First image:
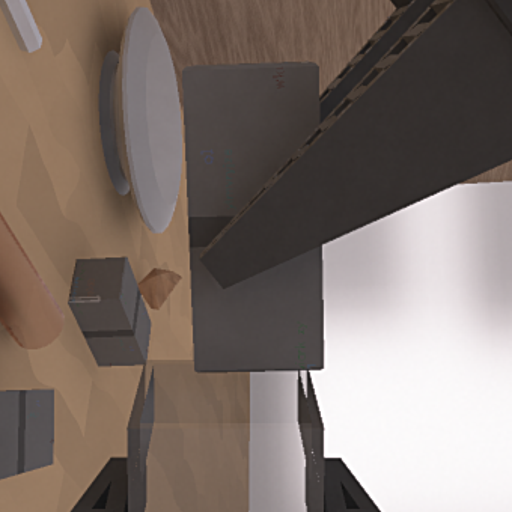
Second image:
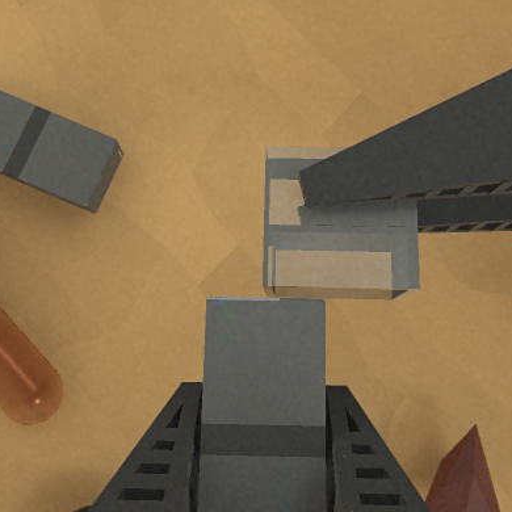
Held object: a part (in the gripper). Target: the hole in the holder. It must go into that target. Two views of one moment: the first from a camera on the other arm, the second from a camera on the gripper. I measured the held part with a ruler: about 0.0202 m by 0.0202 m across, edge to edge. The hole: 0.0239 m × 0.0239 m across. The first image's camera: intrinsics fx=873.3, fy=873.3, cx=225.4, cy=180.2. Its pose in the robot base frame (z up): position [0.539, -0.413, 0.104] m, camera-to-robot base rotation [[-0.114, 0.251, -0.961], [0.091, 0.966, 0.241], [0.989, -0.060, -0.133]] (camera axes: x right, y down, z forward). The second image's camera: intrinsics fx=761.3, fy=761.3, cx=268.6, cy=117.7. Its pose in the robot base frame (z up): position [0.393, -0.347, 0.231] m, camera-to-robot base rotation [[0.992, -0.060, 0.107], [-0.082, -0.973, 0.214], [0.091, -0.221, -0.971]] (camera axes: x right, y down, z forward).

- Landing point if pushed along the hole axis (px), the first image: [259, 361]
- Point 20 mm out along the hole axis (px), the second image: [336, 406]
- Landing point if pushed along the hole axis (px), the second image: [266, 289]
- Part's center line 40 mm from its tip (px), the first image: [252, 110]
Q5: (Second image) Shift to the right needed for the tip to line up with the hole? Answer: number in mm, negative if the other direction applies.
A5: 13
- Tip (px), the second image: [266, 299]
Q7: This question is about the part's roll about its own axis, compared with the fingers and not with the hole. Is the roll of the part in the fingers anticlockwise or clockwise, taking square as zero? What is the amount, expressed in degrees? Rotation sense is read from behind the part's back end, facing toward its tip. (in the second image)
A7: 0 deg
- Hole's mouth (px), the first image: [225, 390]
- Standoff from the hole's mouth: 2 mm
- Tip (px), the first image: [259, 350]
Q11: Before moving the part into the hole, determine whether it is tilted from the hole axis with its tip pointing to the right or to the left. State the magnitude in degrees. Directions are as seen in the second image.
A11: 0 deg
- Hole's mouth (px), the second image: [336, 293]
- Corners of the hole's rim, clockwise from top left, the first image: [153, 363], [297, 363], [312, 423], [139, 423]
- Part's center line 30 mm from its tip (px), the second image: [262, 479]
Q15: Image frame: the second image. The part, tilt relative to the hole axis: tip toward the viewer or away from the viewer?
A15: Toward
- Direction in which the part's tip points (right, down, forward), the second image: [0.02, -0.96, 0.27]
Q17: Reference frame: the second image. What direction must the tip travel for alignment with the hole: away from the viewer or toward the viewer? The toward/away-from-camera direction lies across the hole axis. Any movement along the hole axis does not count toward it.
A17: Away
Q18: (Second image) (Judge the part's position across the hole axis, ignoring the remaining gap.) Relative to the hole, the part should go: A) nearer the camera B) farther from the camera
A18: B
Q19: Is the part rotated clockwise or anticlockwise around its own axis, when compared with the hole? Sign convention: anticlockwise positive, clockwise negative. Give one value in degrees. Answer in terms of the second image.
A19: -2
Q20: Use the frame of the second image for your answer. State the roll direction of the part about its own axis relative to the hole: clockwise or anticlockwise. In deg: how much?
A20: Clockwise, 2 deg
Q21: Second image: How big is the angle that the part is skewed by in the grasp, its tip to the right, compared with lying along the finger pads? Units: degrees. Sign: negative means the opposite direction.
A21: 0
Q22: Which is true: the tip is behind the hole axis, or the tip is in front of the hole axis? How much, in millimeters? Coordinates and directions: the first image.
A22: Behind, 13 mm
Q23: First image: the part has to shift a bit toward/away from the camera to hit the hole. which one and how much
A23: toward, 13 mm
